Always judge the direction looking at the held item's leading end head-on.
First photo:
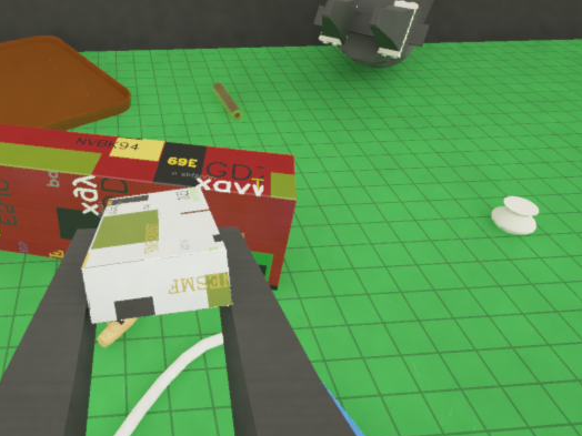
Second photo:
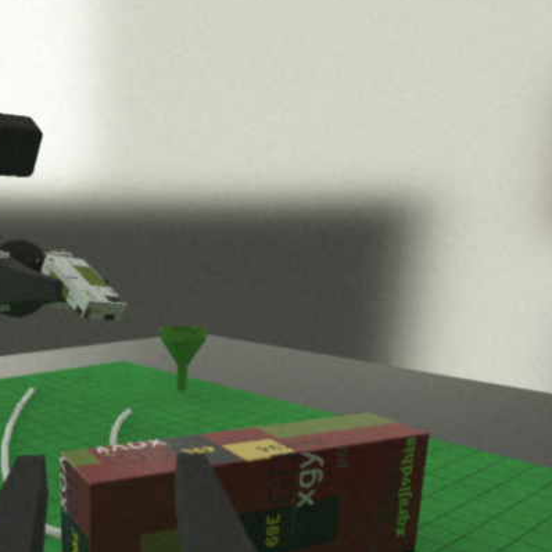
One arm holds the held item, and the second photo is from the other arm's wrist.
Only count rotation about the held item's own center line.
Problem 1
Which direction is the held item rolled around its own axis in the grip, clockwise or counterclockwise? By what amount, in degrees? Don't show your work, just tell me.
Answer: clockwise, 7.4°

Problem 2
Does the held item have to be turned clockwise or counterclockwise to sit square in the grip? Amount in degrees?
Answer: counterclockwise, 7.4°
